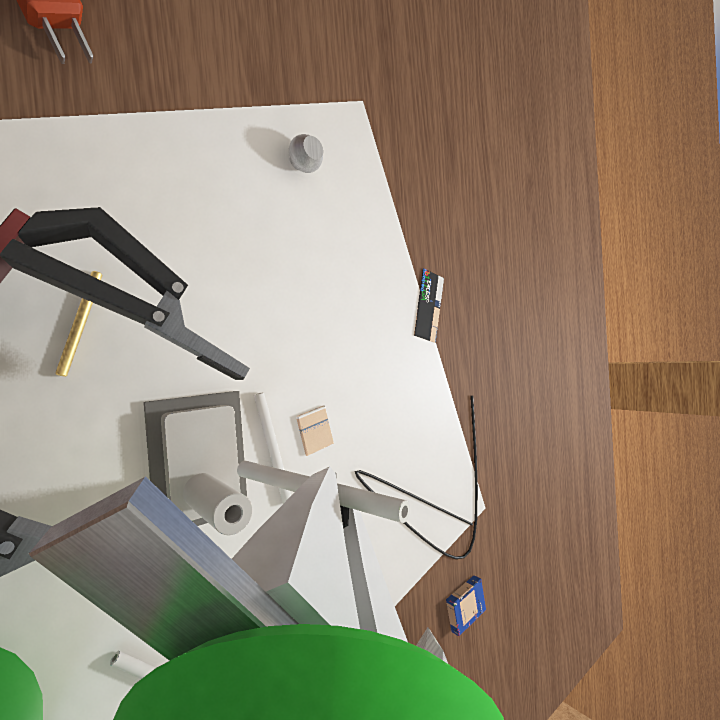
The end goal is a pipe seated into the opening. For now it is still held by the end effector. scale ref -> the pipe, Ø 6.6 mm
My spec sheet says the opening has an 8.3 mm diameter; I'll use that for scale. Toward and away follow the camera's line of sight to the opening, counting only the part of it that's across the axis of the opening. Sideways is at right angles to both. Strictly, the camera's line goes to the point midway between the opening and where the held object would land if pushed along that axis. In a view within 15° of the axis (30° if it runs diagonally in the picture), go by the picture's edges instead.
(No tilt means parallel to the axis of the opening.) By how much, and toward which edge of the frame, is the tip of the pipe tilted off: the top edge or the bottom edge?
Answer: 8° toward the bottom edge
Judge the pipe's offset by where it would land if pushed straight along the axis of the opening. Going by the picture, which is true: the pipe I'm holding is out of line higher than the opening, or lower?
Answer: higher
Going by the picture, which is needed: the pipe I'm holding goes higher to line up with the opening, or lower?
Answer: lower
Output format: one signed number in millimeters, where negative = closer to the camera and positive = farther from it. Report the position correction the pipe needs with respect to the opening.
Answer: 22.0
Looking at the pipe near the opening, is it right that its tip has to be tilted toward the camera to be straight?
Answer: No
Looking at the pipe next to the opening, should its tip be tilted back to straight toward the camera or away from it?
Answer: Its tip should be tilted back away from the camera.
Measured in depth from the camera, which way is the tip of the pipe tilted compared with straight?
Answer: Toward the camera
